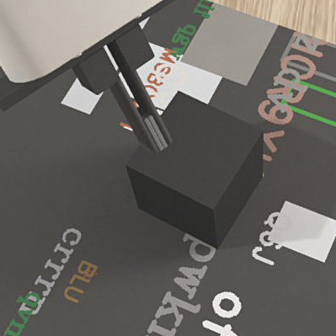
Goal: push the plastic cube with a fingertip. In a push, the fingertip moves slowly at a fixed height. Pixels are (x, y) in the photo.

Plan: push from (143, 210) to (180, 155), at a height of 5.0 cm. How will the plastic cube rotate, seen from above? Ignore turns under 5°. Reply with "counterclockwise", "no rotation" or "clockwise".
clockwise
